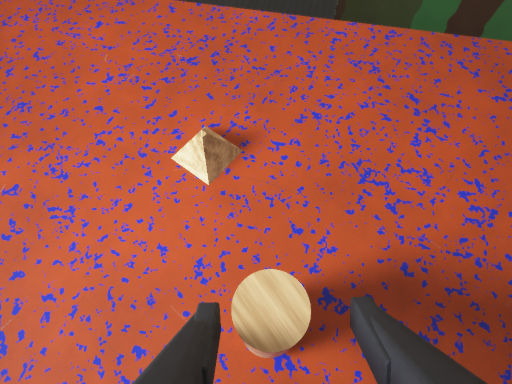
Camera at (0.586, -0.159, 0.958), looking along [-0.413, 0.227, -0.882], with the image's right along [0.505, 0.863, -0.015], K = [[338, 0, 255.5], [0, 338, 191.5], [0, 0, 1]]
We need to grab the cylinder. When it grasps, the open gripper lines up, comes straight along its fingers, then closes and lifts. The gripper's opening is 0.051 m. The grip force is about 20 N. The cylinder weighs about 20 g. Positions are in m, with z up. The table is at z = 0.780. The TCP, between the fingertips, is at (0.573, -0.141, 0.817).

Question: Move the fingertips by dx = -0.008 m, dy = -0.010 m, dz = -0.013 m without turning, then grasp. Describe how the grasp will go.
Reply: It's held firmly, and lifts cleanly.

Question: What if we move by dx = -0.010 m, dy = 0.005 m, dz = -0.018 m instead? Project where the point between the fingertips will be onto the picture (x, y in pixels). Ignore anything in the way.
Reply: (279, 296)
